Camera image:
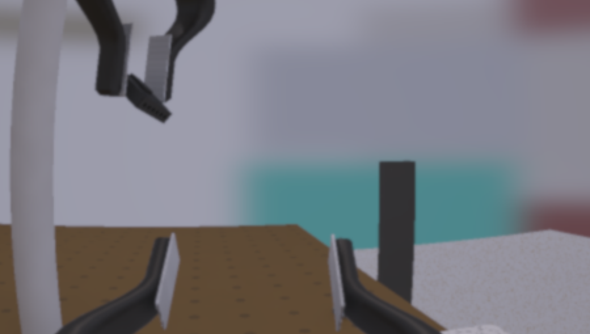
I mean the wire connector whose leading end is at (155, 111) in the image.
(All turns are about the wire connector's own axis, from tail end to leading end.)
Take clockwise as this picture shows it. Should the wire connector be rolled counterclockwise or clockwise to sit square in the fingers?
counterclockwise

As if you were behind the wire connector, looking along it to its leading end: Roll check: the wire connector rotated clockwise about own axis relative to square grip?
no

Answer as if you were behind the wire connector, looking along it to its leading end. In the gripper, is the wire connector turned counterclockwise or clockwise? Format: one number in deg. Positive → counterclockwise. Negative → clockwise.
17
